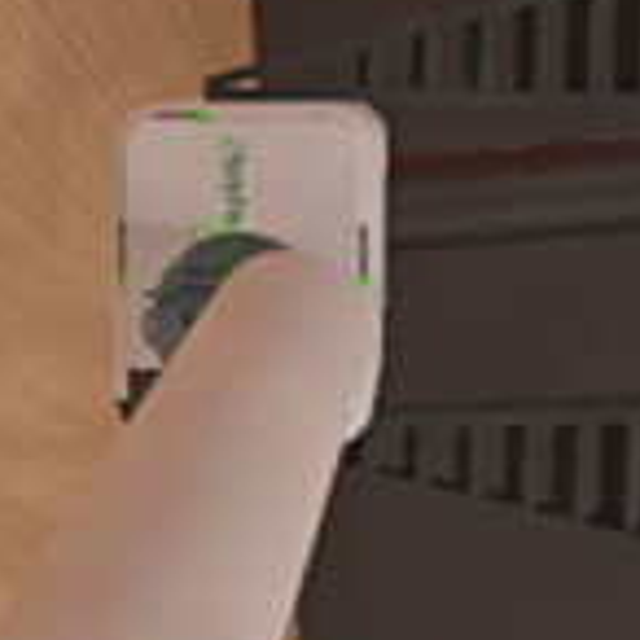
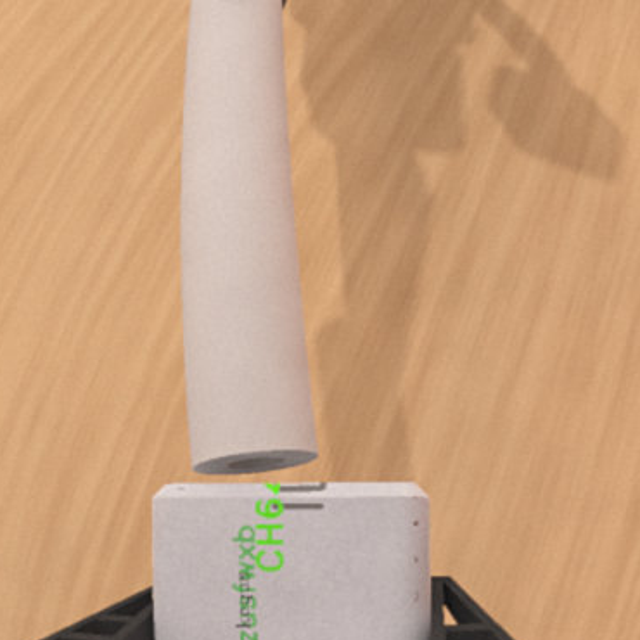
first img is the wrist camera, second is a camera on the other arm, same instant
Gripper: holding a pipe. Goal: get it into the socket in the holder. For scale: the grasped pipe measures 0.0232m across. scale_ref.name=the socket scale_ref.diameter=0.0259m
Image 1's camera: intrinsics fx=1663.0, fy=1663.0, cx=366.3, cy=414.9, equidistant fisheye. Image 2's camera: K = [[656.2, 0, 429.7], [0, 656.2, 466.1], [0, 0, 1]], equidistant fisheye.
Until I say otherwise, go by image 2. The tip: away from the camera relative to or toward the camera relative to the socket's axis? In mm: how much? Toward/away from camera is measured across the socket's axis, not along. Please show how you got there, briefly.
Tip at (255,463), socket at (268,487)
Gap along the axis ≈ 4.1 mm
Pushed straight in, it lands at (255,486)
Its miss has a component of 1.8 px toward the camera
Scale that way ≈ 0.25 px/mm
Offset = 1.8 / 0.25 = 7.2 mm
So: Toward, 7.2 mm

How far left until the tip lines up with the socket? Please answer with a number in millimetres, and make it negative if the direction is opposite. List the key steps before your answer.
Tip at (255,463), socket at (268,487)
Gap along the axis ≈ 4.1 mm
Pushed straight in, it lands at (255,486)
Its miss has a component of 13.1 px left
Scale that way ≈ 5.32 px/mm
Offset = 13.1 / 5.32 = 2.5 mm
So: -2.5

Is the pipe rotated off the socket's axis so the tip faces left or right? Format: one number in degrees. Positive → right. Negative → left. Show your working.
Tip at (255,463)
50 mm back along its center line: (237,220)
If it were straight, that would be at (266,210)
The difference has a component of 28.8 px left
At about 4.95 px/mm, that's 28.8 / 4.95 = 5.8 mm
Its tail end leans asin(5.8 / 50) = 7° that way, so its tip points right
So: 7

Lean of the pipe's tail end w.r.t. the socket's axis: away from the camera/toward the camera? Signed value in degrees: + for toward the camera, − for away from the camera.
-5

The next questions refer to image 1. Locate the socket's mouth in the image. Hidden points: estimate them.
(239,321)

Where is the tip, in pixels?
(289,330)

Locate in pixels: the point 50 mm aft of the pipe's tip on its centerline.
(229,457)

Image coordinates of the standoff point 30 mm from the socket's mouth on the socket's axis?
(212,357)

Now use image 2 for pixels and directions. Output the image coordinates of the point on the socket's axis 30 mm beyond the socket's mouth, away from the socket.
(271,335)

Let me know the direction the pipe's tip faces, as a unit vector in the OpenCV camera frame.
[0.14, 0.98, -0.13]

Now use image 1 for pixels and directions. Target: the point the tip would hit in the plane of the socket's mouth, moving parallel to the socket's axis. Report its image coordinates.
(292,326)
